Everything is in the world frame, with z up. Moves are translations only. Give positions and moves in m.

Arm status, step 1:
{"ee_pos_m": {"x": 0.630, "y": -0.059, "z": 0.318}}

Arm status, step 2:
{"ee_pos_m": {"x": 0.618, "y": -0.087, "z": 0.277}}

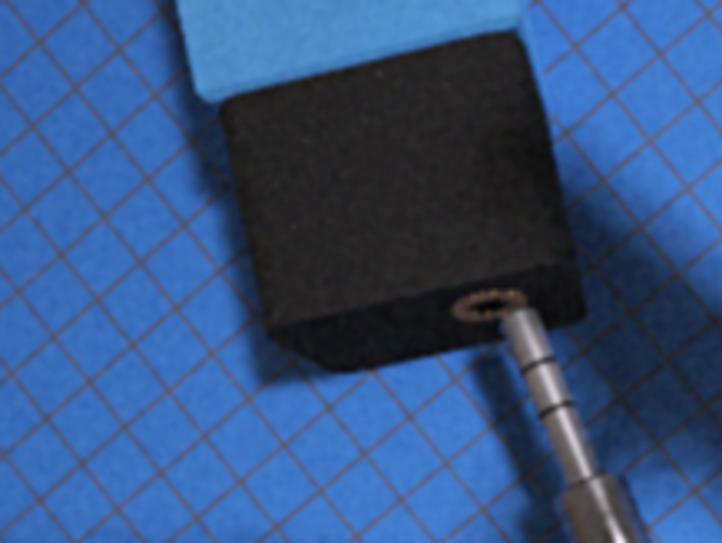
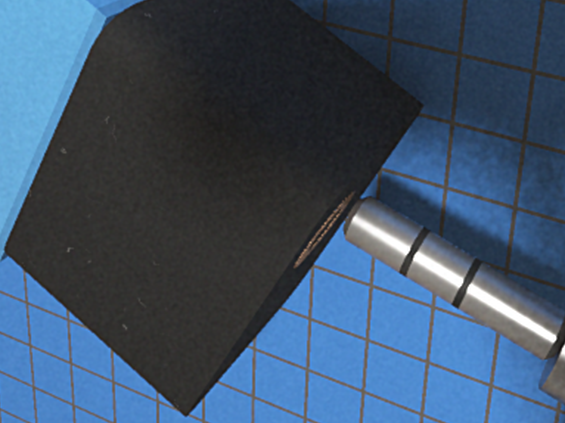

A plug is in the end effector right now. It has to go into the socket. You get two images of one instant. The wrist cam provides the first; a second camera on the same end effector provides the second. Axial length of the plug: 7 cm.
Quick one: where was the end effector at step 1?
{"x": 0.630, "y": -0.059, "z": 0.318}
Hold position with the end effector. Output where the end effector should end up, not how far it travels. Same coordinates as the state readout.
{"x": 0.618, "y": -0.087, "z": 0.277}
